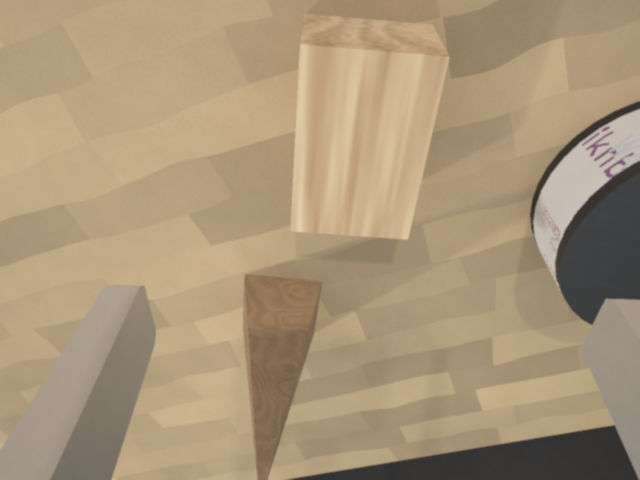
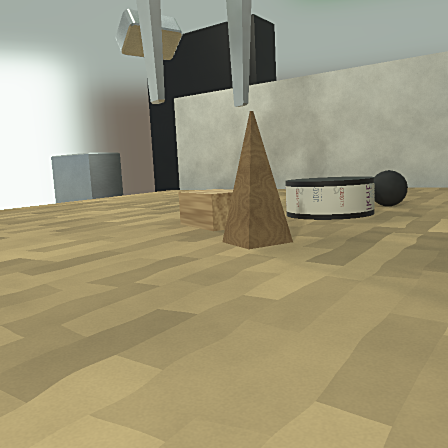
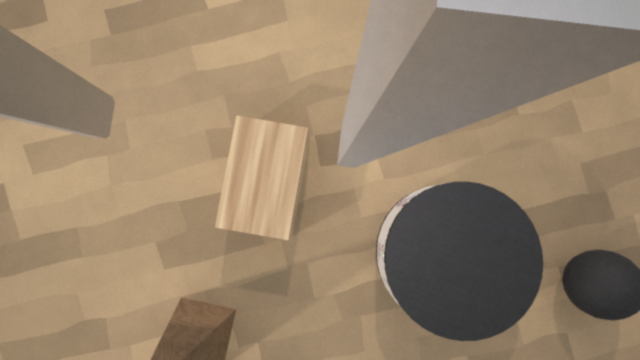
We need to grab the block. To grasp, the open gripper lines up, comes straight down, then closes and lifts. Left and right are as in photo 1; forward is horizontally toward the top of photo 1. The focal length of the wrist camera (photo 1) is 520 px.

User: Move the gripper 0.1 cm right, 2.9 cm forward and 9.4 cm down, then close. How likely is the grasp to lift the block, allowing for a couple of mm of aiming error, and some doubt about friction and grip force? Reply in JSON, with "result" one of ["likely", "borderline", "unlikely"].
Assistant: {"result": "borderline"}

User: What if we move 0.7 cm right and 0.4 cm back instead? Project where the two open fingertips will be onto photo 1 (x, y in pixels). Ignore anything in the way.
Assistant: (192, 324) and (625, 336)

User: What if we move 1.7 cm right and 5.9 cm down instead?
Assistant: (273, 154) and (572, 162)
